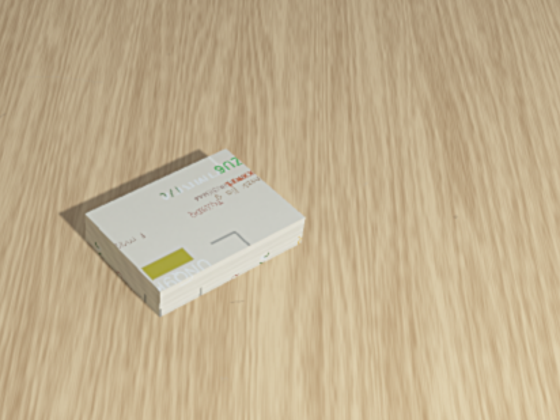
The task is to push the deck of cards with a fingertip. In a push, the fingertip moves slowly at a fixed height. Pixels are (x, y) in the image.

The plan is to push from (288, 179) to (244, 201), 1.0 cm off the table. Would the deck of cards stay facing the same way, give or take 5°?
Yes
